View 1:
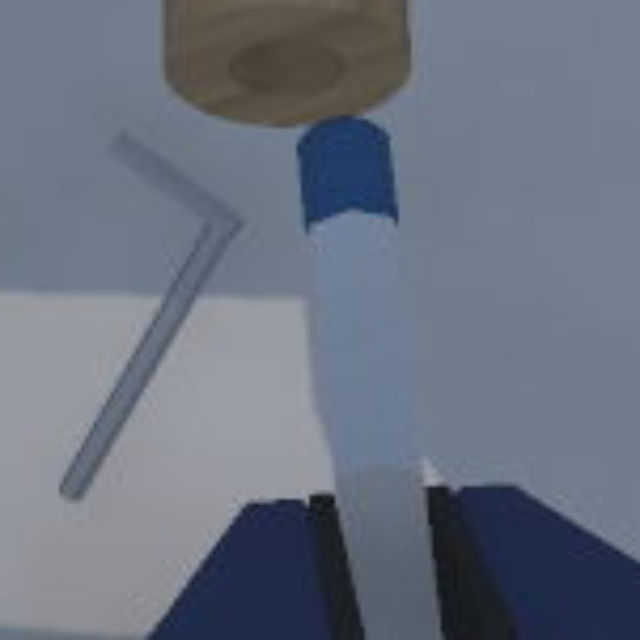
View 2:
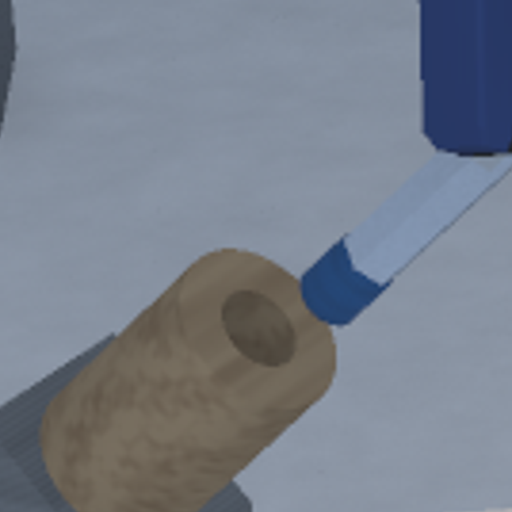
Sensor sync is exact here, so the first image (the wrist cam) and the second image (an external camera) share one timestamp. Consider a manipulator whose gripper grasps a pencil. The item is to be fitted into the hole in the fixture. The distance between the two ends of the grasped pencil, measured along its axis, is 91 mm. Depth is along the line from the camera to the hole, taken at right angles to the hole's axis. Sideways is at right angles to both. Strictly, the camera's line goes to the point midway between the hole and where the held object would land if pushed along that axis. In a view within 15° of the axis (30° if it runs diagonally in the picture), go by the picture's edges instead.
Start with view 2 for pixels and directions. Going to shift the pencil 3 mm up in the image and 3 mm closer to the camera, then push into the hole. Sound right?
No. Swing the pencil's rear end 4° closer to the camera, pivoting on its leading end. Then make that move, and push it straight in.
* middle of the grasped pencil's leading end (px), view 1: (342, 133)
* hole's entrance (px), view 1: (287, 68)
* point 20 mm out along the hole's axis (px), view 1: (292, 288)
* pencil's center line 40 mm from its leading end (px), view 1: (392, 612)
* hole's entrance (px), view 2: (259, 328)
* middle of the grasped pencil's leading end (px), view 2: (322, 302)
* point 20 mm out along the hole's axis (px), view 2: (360, 233)
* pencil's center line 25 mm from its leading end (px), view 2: (458, 176)
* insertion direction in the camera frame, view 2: [-0.63, 0.60, 0.50]
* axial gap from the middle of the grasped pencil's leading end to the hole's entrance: 6 mm
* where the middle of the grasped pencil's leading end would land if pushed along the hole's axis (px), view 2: (290, 331)
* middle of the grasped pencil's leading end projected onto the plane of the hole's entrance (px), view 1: (339, 66)
